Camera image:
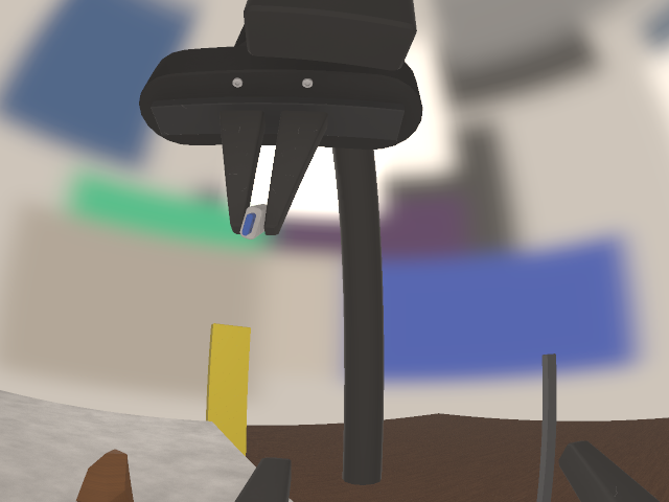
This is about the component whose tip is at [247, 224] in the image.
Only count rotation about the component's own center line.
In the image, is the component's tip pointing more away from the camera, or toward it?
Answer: Toward

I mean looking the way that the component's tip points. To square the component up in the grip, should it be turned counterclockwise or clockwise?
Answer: Clockwise

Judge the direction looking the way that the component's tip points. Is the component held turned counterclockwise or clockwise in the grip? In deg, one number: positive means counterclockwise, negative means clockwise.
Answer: 15.6
